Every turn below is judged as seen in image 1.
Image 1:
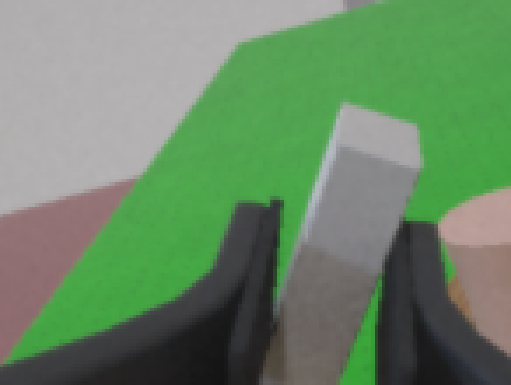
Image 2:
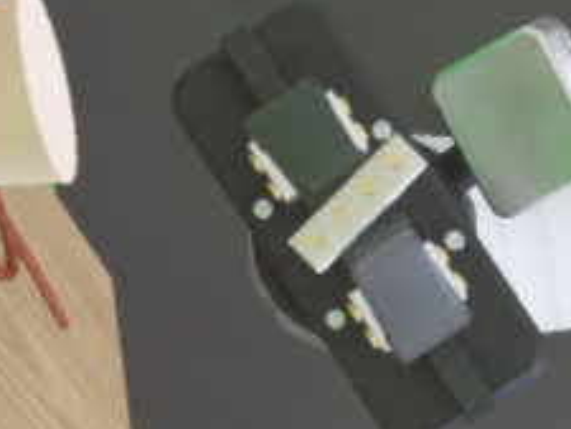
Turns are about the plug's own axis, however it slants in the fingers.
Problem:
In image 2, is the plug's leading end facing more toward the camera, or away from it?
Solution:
toward
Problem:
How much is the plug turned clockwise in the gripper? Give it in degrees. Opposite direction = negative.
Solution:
+12
